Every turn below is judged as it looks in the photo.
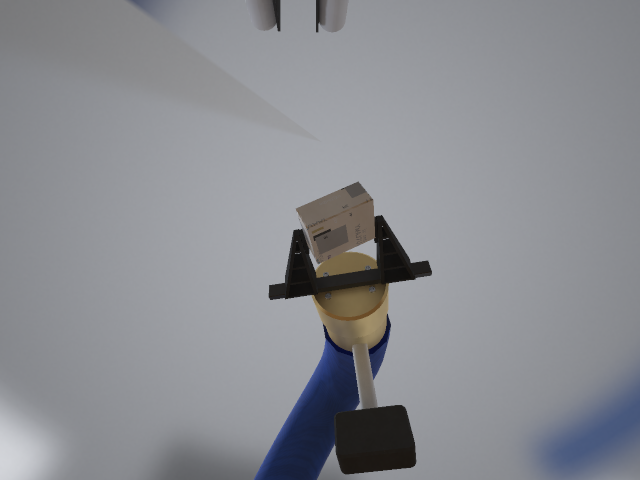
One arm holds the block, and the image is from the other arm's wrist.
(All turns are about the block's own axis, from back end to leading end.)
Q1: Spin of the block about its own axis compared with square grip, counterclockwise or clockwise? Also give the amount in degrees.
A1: Counterclockwise, 19°
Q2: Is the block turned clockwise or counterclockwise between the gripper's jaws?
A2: Counterclockwise
